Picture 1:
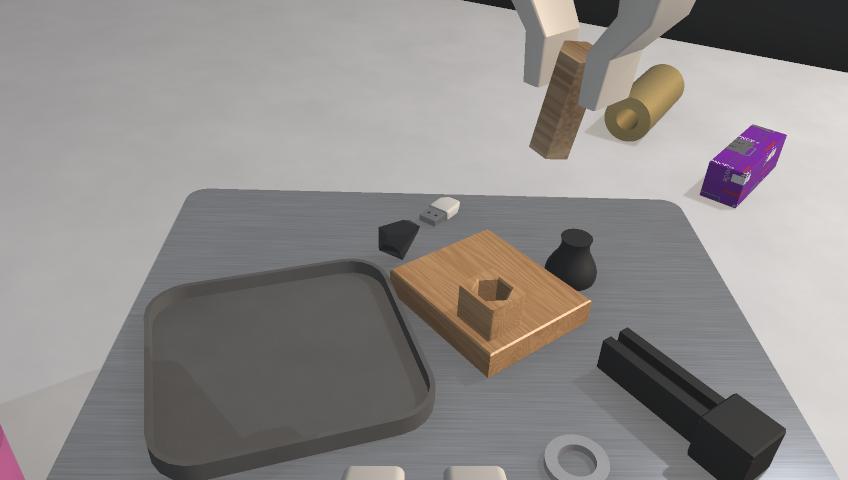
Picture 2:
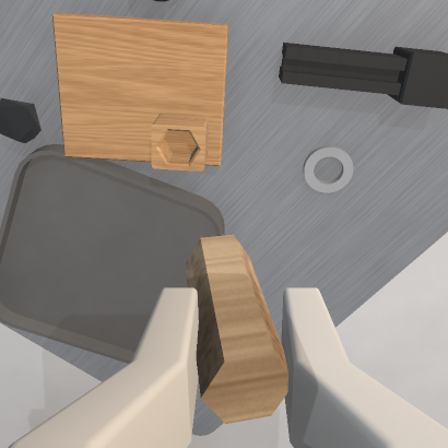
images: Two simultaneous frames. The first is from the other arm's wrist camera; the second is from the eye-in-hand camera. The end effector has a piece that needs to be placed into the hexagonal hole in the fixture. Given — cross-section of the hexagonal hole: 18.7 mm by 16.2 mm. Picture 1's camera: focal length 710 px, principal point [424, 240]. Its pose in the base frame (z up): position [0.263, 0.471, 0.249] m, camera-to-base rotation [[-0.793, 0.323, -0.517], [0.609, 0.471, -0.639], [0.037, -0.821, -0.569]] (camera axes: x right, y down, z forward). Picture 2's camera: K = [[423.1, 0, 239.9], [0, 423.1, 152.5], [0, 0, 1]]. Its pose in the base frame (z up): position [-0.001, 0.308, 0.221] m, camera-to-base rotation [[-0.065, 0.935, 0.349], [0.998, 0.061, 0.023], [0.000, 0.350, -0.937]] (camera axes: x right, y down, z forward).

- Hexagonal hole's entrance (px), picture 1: [492, 288]
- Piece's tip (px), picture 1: [550, 147]
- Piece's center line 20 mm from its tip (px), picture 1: [565, 103]
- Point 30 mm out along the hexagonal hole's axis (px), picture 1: [498, 237]
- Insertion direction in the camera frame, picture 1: [-0.04, 0.82, 0.57]
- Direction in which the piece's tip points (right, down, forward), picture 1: [-0.16, 0.72, 0.67]
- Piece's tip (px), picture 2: [217, 260]
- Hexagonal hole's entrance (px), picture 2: [178, 148]
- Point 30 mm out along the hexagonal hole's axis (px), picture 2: [167, 173]
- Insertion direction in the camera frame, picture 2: [0.00, -0.35, 0.94]
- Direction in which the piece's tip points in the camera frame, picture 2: [-0.19, -0.34, 0.92]
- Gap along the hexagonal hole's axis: 86.1 mm
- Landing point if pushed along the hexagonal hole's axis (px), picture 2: [226, 152]
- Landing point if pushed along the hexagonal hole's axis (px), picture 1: [524, 314]

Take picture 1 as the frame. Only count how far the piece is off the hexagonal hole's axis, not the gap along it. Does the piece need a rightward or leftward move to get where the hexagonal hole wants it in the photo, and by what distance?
Leftward, 16.6 mm

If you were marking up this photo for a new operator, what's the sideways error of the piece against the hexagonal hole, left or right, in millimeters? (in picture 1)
Right, 16.6 mm

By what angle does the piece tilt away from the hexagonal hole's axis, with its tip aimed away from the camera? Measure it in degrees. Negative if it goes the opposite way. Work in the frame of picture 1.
7

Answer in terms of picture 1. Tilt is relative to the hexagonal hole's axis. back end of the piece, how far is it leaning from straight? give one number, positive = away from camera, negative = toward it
-7°

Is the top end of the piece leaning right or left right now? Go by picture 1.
Right

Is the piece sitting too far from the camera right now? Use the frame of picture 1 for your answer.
No

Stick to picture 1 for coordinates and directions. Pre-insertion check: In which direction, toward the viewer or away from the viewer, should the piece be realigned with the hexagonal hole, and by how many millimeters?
Away from the viewer, 15.5 mm

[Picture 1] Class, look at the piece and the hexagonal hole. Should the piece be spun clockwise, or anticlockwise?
clockwise
